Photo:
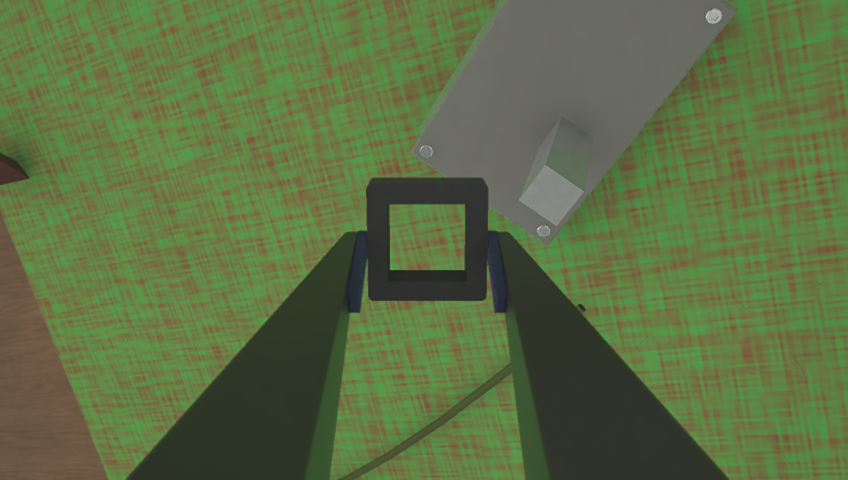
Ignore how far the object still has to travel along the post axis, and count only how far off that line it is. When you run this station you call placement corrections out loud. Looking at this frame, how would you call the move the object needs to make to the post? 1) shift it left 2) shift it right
2
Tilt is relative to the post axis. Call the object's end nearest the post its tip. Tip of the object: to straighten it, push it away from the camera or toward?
Toward
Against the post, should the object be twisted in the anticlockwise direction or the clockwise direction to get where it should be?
clockwise
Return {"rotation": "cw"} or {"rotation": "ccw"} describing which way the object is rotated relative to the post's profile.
{"rotation": "ccw"}
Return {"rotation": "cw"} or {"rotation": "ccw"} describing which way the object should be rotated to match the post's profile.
{"rotation": "cw"}
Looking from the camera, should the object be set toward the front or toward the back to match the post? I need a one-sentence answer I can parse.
It should be set toward the back.
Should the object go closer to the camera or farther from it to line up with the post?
Farther
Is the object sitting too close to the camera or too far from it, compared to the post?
Too close
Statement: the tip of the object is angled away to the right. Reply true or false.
false
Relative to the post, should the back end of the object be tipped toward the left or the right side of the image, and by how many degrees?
Toward the left side, 9 degrees
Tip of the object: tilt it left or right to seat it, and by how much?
Right by 9°
